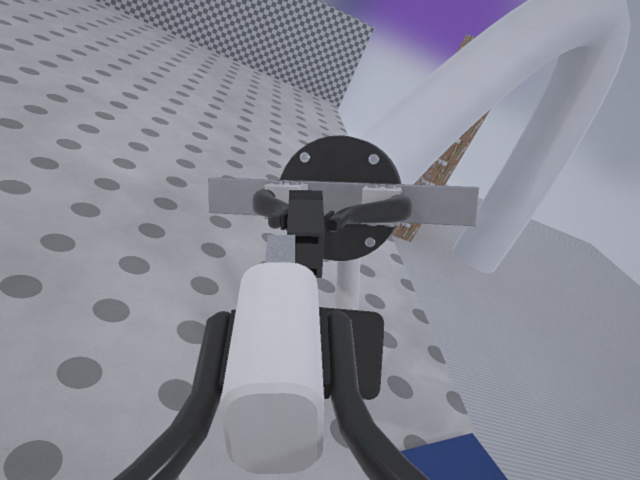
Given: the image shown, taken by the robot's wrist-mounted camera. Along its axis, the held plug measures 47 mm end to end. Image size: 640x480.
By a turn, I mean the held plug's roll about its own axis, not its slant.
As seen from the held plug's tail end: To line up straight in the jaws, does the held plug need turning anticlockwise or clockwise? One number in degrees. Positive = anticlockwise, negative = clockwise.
0
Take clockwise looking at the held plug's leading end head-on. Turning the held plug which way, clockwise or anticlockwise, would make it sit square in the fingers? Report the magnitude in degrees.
0°
